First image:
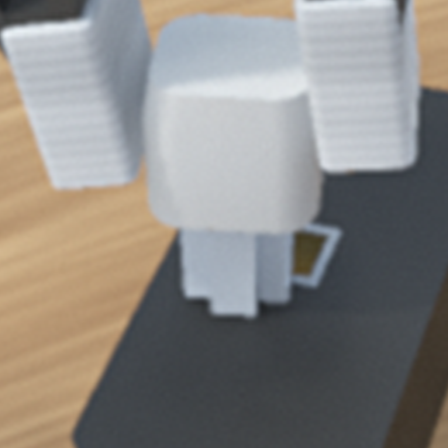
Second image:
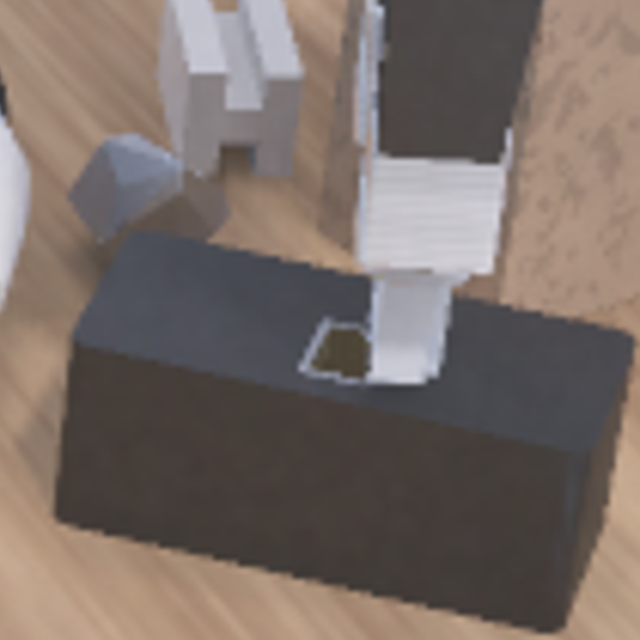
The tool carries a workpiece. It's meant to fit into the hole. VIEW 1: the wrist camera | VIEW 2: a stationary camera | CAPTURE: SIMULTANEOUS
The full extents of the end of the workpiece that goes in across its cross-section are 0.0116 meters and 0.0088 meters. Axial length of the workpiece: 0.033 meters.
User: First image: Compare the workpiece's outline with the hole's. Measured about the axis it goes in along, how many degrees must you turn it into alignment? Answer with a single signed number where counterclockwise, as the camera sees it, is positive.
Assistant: -14.2 degrees

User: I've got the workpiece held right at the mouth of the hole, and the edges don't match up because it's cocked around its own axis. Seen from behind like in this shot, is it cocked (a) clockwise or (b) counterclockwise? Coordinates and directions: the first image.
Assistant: b

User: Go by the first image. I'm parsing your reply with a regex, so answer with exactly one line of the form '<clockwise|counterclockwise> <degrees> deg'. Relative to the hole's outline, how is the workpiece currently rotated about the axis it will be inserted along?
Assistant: counterclockwise 14.2 deg

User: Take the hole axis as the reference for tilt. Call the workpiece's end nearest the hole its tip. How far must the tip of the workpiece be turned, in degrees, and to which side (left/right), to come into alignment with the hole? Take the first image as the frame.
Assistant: 4.3 degrees, right

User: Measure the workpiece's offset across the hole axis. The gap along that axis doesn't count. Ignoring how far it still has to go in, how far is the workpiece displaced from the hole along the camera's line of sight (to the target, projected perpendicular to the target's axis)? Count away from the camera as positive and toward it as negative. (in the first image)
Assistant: -5.0 mm

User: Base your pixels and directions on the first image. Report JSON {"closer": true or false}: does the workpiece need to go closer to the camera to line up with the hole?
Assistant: {"closer": false}

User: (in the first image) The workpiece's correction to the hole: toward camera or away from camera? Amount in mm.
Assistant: Away from camera, 5.0 mm.

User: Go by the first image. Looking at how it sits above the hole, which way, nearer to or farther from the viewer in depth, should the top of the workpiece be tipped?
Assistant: Away from the viewer

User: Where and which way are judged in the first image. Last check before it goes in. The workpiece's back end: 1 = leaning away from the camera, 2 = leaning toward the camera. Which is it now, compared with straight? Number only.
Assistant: 2

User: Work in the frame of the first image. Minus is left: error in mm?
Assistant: -4.2 mm

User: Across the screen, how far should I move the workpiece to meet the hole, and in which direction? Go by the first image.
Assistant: 4.2 mm to the right
